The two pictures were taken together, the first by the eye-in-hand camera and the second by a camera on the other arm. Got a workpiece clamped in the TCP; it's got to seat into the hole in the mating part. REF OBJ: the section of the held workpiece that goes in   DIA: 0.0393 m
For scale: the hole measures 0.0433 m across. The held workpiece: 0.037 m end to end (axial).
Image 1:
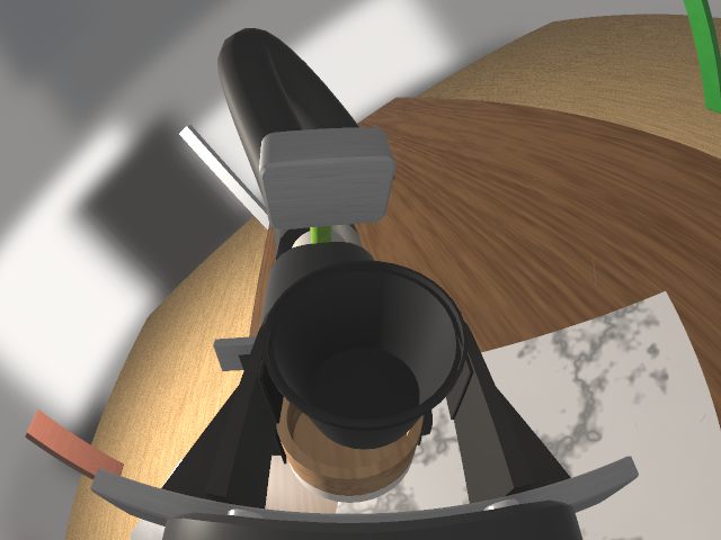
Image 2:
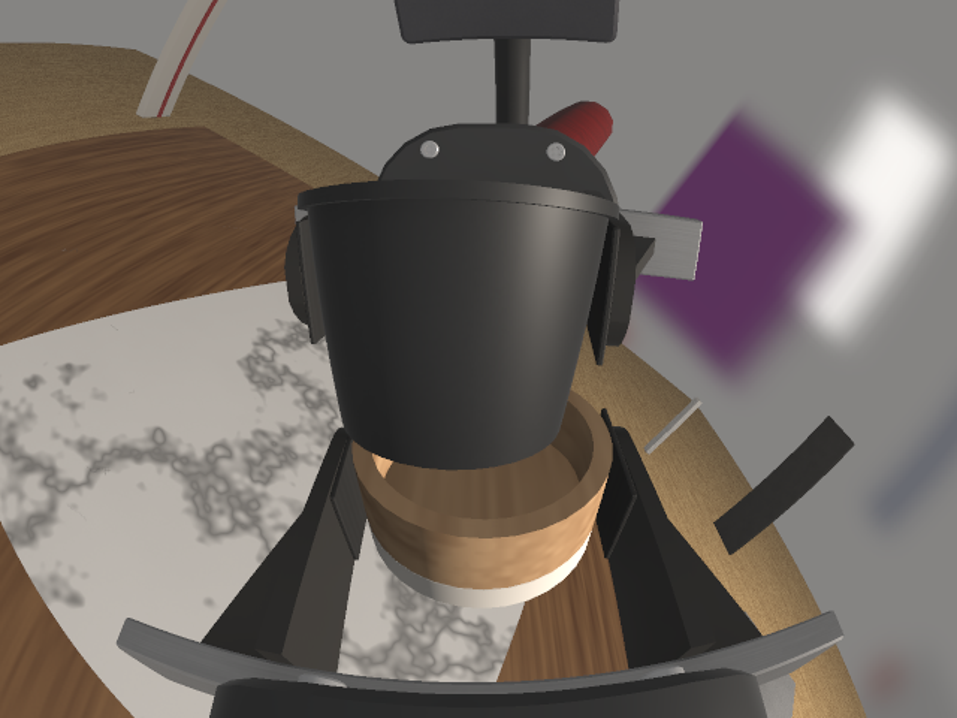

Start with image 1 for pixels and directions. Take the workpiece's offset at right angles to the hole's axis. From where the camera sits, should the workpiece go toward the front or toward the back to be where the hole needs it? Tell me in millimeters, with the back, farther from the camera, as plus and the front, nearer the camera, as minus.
-3.1 mm
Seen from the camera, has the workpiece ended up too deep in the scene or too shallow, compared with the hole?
Too deep
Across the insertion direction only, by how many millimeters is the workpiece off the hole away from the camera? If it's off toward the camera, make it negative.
+3.1 mm
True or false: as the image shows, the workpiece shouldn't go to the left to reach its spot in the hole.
False
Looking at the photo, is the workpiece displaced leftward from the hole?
No
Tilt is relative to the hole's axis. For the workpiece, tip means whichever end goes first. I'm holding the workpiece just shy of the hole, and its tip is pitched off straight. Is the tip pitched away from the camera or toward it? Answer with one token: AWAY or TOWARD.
AWAY
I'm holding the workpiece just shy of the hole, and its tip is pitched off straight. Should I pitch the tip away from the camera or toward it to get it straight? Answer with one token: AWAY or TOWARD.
TOWARD
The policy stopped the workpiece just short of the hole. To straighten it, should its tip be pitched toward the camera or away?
Its tip should be pitched toward the camera.
